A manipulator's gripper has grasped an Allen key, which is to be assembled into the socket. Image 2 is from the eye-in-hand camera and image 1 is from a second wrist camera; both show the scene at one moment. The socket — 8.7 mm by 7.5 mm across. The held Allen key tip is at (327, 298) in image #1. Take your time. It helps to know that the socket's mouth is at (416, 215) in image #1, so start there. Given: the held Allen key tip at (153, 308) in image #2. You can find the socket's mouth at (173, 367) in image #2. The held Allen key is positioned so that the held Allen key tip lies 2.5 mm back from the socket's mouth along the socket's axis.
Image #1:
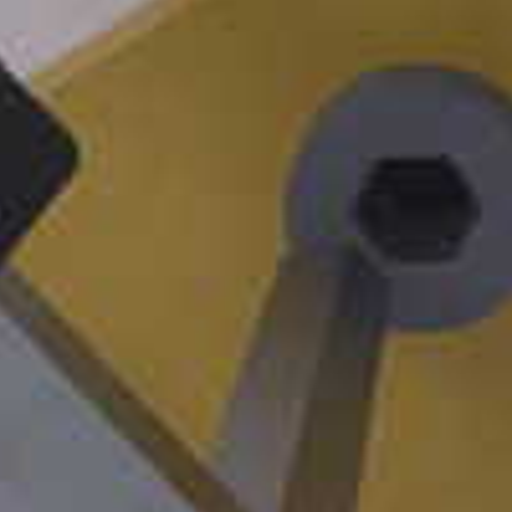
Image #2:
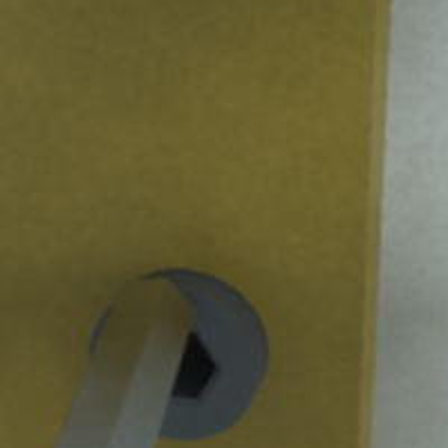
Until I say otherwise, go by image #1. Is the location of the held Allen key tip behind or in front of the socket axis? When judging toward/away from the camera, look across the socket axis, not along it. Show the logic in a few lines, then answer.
Image #1: leading end at (327, 298), socket at (416, 215)
Image #2: leading end at (153, 308), socket at (173, 367)
Let g be the gap along the axis, d the offset away from image #1's camera, and s the offset to the right in image #1
s ≈ -4.0 mm
In image #1 it looks 6.7 mm out along the axis: 0.4 g + 0.92 d + 0.03 s = 6.7
In image #2 it looks -3.9 mm out along the axis: 0.5 g - 0.3 d + 0.82 s = -3.9
Solving: g = 2.5 mm, d = 6.3 mm
=> behind
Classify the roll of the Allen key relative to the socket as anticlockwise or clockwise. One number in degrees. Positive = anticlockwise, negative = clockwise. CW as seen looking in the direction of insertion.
6
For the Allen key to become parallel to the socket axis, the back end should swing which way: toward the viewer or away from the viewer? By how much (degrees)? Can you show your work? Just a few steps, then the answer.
If it were straight, the Allen key would be seen about 26° from end-on
It's seen about 17° from end-on
Its back end leans 26 - 17 = 9° toward the viewer, so its leading end points away from the viewer
=> 9° away
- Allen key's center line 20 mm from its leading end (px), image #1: (300, 398)
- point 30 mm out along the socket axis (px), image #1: (359, 437)
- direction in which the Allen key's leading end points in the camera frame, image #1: [-0.14, -0.21, 0.97]
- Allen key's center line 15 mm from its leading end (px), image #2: (122, 394)
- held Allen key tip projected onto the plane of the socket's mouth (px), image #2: (160, 299)
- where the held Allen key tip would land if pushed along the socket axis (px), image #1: (332, 283)
